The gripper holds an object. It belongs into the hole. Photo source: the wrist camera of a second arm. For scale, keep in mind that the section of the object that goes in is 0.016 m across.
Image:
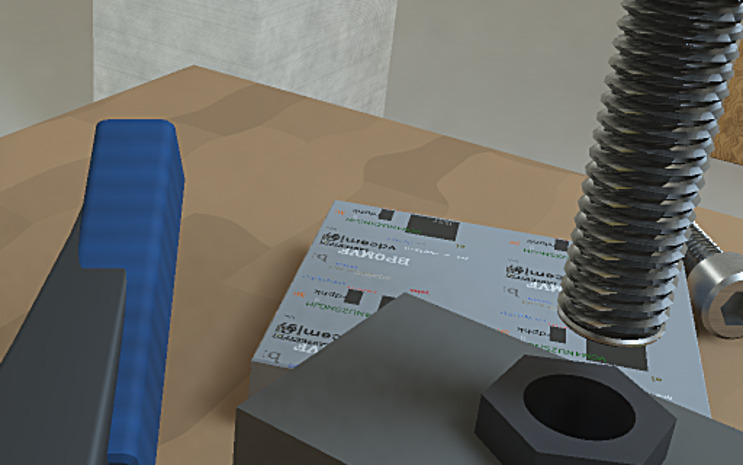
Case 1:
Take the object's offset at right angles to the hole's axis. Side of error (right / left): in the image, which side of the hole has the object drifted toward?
Right
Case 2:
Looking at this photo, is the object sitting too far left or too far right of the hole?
It's sitting too far right.
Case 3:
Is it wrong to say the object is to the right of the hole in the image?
No
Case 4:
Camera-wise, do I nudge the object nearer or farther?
nearer
